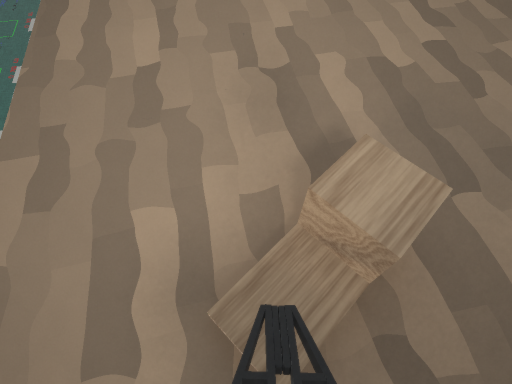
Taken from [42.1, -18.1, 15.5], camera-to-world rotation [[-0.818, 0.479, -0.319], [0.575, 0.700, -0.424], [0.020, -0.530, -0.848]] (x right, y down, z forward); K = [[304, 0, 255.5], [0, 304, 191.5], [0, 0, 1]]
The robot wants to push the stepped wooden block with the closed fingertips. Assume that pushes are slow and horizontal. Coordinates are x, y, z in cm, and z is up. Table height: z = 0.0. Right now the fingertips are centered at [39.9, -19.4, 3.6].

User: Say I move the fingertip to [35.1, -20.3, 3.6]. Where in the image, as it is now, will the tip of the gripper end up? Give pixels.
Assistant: [351, 224]

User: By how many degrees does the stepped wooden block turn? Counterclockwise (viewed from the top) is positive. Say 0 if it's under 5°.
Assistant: 0
